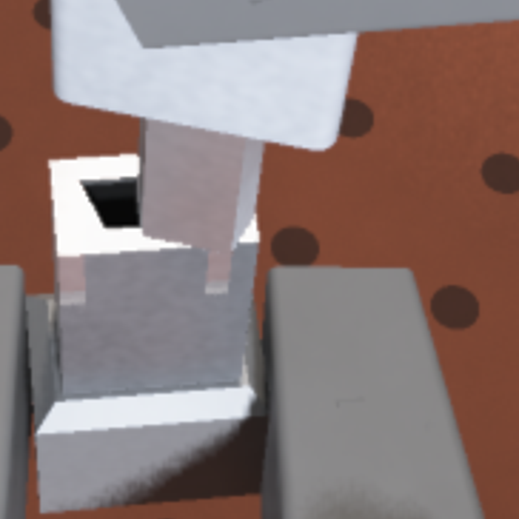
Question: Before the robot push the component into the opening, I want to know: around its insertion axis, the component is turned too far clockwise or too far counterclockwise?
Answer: Too far clockwise
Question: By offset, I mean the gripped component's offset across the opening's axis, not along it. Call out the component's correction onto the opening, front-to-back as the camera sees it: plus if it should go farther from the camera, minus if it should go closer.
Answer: +3 mm
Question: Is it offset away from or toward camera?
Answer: Toward
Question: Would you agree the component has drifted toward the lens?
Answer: Yes
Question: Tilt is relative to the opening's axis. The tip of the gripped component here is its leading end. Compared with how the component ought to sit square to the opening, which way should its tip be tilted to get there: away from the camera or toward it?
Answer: Toward it
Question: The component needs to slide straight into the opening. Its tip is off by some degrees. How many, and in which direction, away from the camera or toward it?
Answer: 3 degrees, away from the camera.
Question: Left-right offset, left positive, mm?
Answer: -2 mm
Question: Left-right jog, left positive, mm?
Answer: 2 mm
